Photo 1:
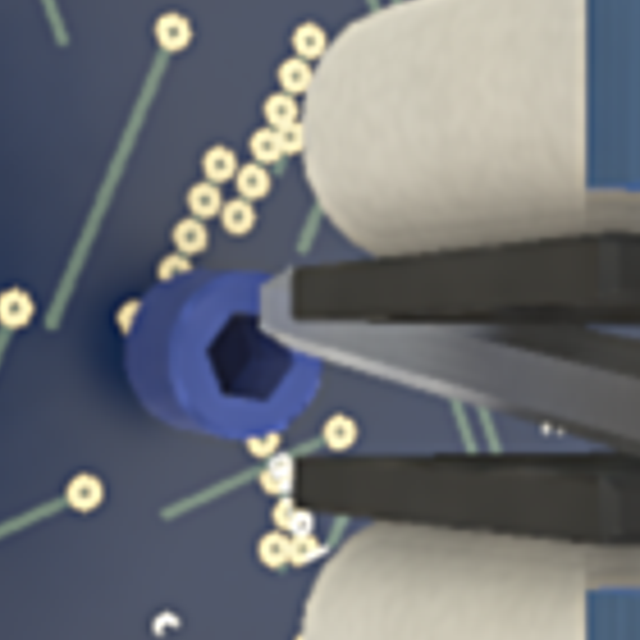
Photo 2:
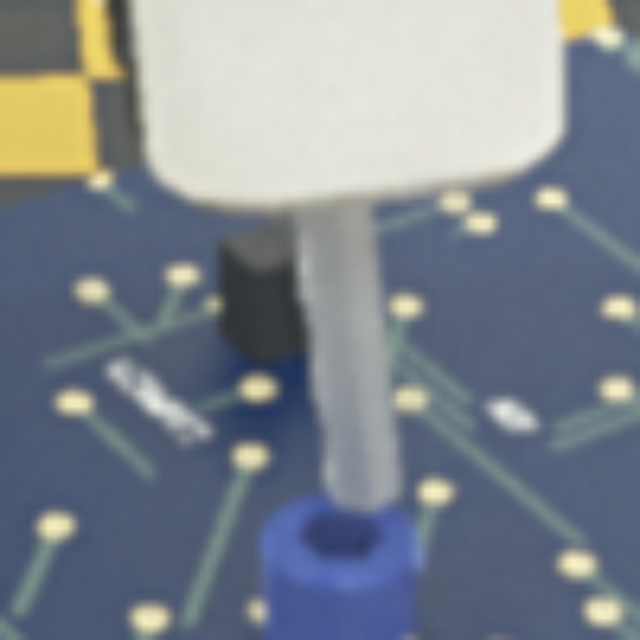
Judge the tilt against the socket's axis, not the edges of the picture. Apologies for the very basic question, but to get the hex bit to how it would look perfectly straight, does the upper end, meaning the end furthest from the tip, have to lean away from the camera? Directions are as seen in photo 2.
Yes
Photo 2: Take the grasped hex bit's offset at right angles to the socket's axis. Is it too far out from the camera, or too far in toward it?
Too far out from the camera, 3.1 mm.
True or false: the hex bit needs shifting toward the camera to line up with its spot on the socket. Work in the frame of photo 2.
True
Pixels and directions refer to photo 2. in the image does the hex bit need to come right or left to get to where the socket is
left
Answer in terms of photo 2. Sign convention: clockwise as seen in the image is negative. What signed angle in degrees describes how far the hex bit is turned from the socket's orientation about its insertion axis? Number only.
-22.7
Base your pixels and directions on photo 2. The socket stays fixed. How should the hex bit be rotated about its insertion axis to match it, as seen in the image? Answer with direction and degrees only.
counterclockwise 22.7 degrees
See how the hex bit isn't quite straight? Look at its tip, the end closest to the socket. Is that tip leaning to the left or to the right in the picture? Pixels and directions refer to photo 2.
Right
